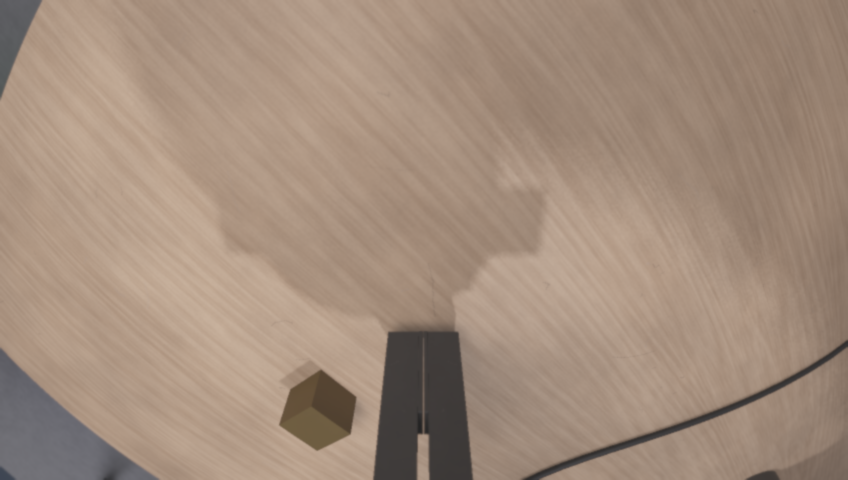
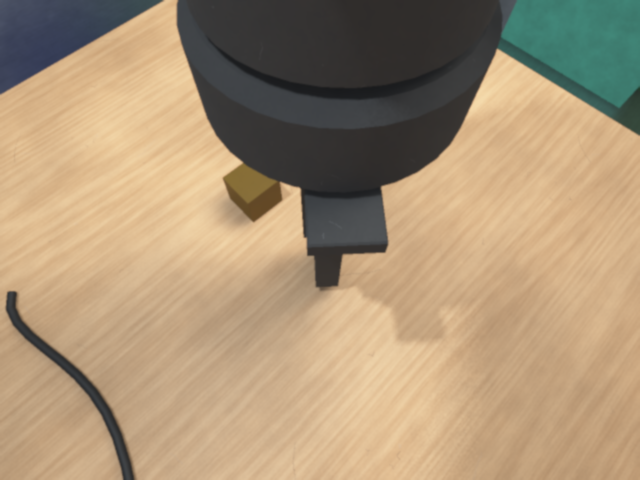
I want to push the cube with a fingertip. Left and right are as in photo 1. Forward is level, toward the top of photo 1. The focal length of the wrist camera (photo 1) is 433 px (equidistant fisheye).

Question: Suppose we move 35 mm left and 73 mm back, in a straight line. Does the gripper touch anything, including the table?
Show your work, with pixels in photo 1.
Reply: Path of the gripper's tip: [423, 342] to [353, 451]
Height above the table: 7 mm to 7 mm
After 40 mm, a finger hits the cube at [350, 434].
Answer: Yes.
